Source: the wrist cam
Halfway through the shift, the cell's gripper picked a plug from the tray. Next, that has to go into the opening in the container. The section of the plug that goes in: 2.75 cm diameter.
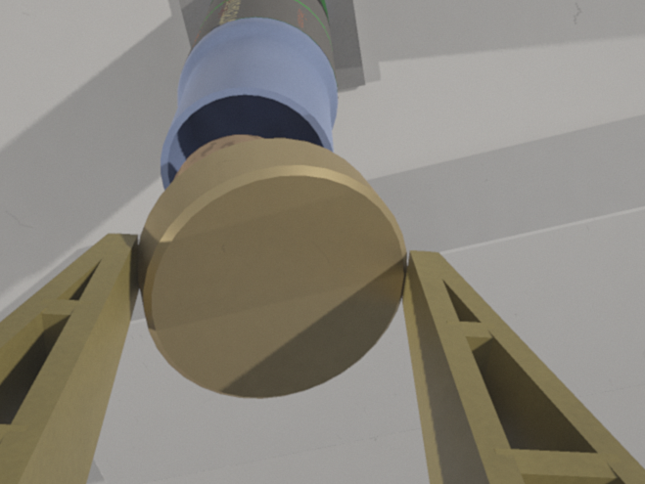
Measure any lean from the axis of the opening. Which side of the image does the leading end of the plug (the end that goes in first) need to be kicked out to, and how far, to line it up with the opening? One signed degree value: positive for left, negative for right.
-15°
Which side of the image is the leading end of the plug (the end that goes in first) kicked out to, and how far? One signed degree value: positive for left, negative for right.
15°
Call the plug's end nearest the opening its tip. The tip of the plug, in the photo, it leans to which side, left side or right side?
left
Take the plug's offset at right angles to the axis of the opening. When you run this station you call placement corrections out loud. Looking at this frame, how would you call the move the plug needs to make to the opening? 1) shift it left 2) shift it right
2
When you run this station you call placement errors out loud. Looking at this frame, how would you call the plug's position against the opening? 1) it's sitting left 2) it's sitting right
1
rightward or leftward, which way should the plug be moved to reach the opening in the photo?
rightward
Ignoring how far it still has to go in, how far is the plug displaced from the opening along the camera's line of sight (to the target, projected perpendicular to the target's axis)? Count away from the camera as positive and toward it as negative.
+3.4 mm
